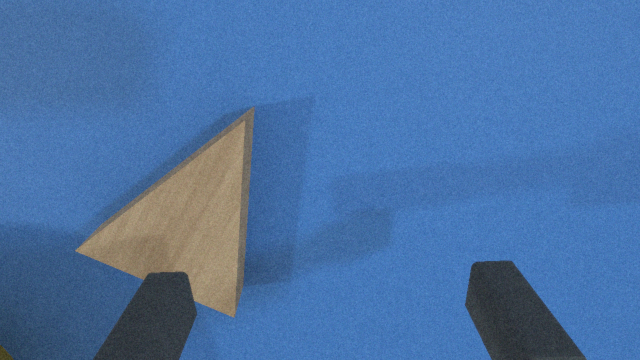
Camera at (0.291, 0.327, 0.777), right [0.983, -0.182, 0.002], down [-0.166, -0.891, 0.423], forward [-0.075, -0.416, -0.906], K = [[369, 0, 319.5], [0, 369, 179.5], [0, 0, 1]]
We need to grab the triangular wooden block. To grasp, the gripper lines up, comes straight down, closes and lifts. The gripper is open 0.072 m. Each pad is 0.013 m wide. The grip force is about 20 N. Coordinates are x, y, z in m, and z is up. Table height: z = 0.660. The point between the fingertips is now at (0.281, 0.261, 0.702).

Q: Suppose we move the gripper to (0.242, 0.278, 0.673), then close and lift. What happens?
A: It's held firmly, and lifts cleanly.

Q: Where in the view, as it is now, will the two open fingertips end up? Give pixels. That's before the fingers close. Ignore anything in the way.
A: (87, 205) and (309, 197)

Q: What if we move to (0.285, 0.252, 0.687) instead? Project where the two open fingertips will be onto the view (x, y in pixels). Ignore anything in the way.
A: (229, 280) and (462, 273)
